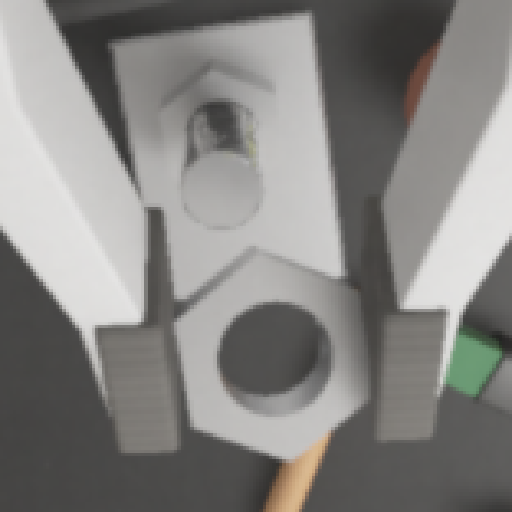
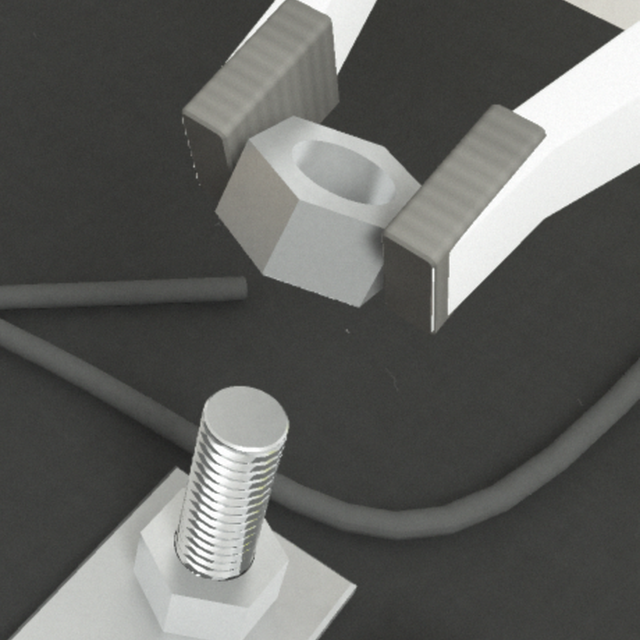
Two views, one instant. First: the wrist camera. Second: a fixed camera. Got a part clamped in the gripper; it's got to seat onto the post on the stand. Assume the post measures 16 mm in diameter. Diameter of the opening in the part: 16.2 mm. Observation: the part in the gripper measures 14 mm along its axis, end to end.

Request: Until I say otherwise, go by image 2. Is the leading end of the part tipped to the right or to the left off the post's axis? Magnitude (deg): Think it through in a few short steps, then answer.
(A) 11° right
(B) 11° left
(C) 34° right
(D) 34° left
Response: Leading end at (306, 244)
10 mm back along its center line: (333, 191)
If it were straight, that would be at (319, 194)
The difference has a component of 13.3 px to the right
At about 6.98 px/mm, that's 13.3 / 6.98 = 1.9 mm
Its rear end leans asin(1.9 / 10) = 11° that way, so its leading end points to the left
Answer: B

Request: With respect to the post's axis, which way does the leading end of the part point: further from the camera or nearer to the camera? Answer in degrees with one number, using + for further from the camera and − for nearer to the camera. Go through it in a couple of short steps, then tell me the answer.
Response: If it were straight, the part would be seen about 49° from end-on
It's seen about 62° from end-on
Its rear end leans 62 - 49 = 13° further from the camera, so its leading end points nearer to the camera
Answer: -13

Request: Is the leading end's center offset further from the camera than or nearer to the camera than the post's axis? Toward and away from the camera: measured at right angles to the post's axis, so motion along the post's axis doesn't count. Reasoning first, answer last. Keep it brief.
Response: Image 2: leading end at (306, 244), post at (246, 416)
Image 1: leading end at (266, 343), post at (221, 192)
Let g be the gap along the axis, d the offset away from image 2's camera, and s the offset to the right in image 2
s ≈ 2.5 mm
In image 2 it looks 27.4 mm out along the axis: 0.67 g + 0.75 d - 0.01 s = 27.4
In image 1 it looks 22.2 mm out along the axis: 0.31 g - 0.81 d - 0.5 s = 22.2
Solving: g = 51.3 mm, d = -9.3 mm
Answer: nearer

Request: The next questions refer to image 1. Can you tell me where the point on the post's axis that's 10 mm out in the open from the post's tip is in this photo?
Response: (221, 209)

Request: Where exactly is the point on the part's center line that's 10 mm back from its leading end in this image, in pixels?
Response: (273, 354)

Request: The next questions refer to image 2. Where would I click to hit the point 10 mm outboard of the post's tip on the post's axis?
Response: (255, 379)

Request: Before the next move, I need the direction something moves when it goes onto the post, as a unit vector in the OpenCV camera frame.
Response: [-0.04, 0.76, 0.65]

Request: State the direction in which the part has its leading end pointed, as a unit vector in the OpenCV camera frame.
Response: [-0.28, 0.80, 0.52]

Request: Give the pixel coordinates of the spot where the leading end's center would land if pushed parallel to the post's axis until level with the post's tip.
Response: (250, 459)

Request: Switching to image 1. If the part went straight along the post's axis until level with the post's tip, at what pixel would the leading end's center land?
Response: (258, 226)

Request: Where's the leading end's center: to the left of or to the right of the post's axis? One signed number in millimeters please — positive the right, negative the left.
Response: +6.7

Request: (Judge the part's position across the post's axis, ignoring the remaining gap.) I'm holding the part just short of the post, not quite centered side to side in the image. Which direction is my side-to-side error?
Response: Rightward.
